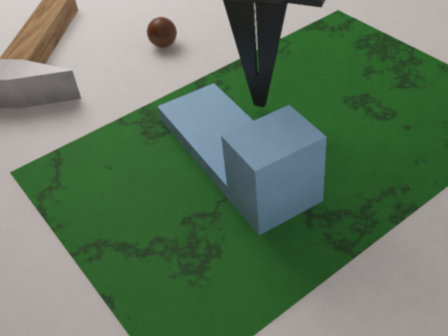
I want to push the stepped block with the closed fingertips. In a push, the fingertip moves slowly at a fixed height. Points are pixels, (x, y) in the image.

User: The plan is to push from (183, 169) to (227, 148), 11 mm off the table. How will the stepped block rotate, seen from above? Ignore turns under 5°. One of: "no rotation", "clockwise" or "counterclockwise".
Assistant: clockwise
